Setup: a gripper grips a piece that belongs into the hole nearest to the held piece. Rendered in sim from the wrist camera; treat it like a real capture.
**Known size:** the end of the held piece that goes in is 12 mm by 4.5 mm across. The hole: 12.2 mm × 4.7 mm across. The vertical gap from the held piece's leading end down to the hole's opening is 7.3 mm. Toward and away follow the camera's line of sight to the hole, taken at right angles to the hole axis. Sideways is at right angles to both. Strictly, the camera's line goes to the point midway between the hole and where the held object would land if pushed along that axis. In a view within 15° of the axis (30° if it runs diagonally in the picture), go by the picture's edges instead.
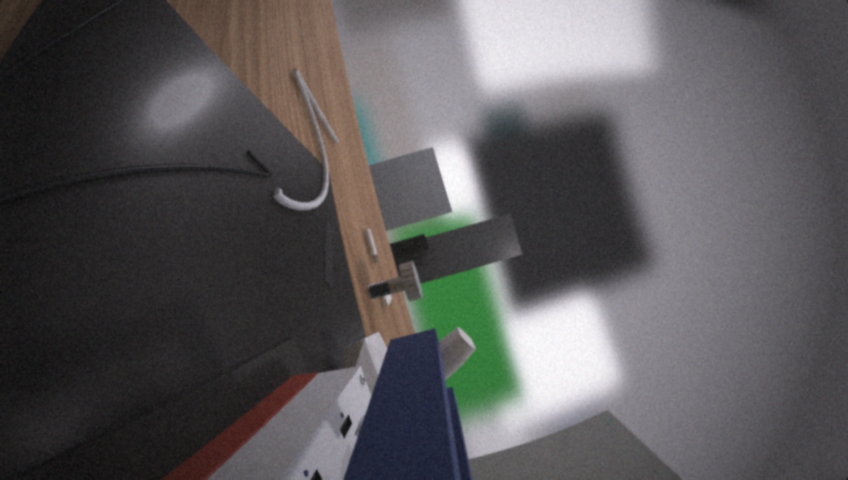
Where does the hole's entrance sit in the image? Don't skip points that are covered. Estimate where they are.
(346, 426)
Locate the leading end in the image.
(362, 429)
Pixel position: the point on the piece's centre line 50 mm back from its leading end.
(462, 341)
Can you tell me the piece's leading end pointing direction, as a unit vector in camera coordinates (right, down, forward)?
[-0.69, 0.72, 0.01]
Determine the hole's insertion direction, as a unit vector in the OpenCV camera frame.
[-0.96, 0.27, 0.03]
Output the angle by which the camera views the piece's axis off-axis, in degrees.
56°
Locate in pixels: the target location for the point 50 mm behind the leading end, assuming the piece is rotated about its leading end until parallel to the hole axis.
(499, 400)
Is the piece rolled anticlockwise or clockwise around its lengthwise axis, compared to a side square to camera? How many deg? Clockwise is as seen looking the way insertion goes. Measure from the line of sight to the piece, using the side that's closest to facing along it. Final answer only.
anticlockwise, 18°
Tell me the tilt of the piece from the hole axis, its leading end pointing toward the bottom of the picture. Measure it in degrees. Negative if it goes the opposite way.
26
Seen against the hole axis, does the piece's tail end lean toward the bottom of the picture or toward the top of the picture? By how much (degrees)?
up, 26°
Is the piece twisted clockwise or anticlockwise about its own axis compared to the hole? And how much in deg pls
anticlockwise, 3°
